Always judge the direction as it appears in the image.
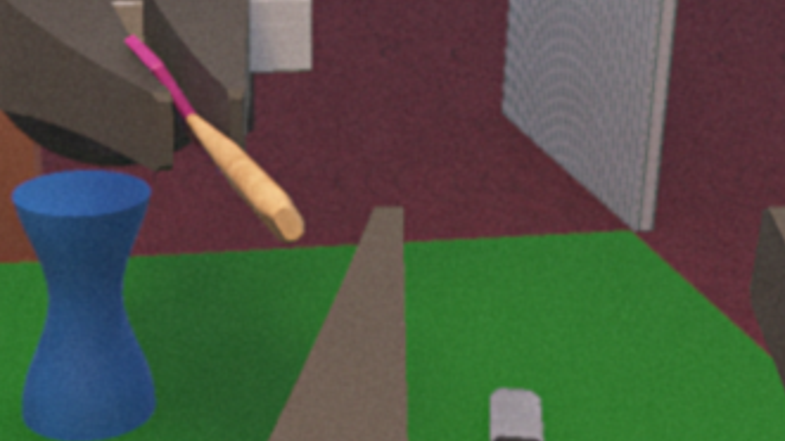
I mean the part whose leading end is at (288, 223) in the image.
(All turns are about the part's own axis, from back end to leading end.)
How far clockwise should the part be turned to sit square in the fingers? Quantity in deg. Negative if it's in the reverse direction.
31
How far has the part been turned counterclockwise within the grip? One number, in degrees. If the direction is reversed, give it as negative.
31
